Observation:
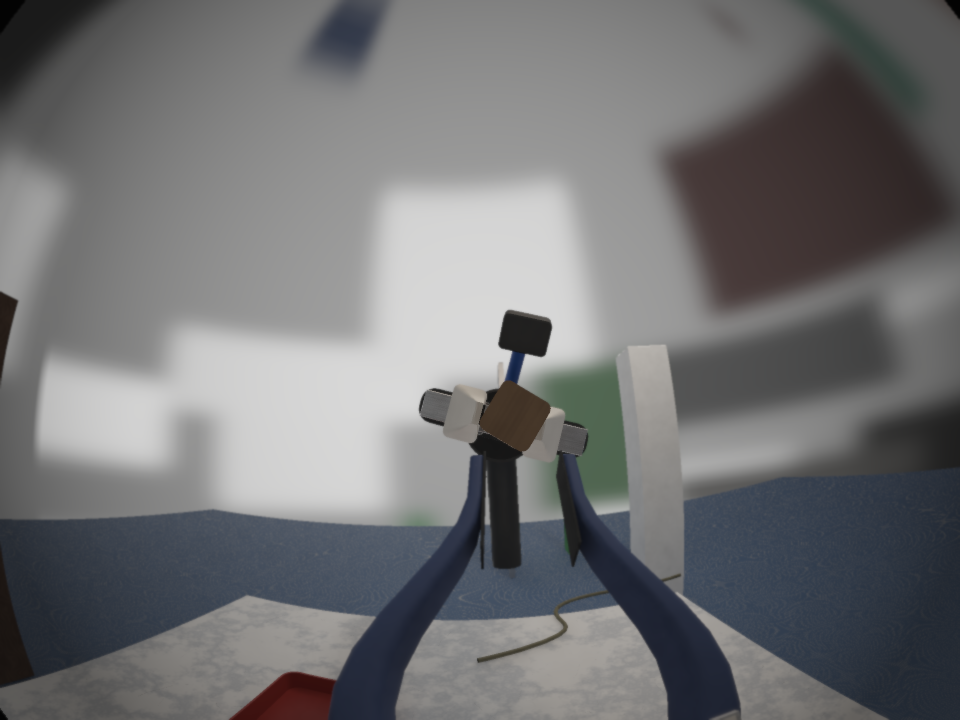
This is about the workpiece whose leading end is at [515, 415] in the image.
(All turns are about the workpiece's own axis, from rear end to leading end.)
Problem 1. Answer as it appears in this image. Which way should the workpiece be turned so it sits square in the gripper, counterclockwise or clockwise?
counterclockwise

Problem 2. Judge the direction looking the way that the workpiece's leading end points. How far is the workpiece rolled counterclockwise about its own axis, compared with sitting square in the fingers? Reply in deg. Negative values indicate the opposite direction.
17

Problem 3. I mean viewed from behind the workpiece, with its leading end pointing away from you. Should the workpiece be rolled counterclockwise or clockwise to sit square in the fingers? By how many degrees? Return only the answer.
17 deg clockwise
